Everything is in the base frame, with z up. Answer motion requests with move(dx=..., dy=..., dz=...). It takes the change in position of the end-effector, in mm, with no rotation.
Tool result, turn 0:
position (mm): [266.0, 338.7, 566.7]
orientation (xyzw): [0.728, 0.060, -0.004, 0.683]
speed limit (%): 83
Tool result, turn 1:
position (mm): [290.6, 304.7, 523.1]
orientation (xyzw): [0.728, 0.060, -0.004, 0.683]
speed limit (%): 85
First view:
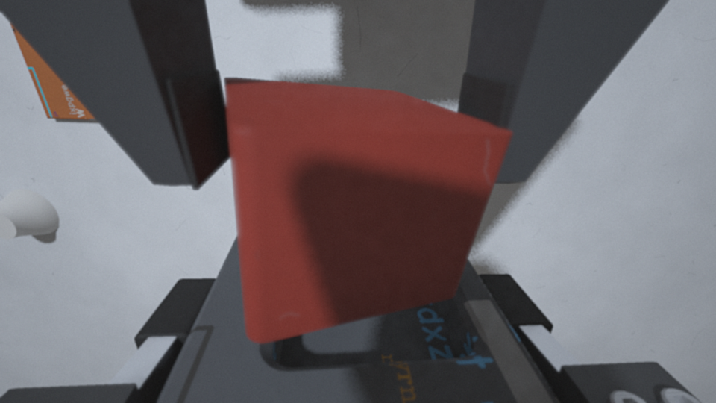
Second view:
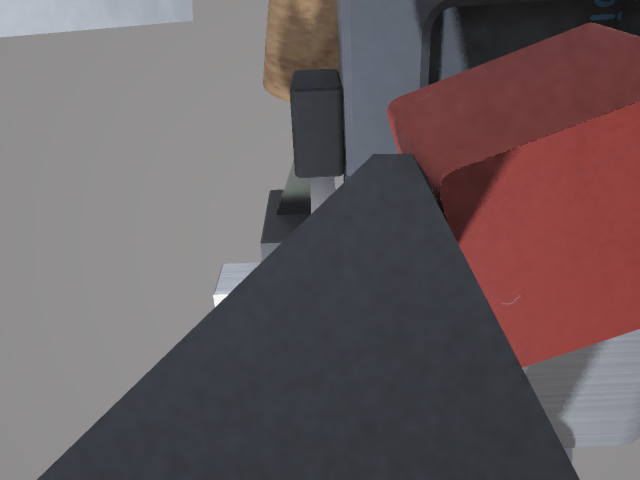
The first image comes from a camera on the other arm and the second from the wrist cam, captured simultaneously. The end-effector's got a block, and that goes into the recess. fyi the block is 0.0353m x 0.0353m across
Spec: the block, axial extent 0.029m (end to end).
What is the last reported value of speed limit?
85%
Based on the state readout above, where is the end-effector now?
[290.6, 304.7, 523.1]
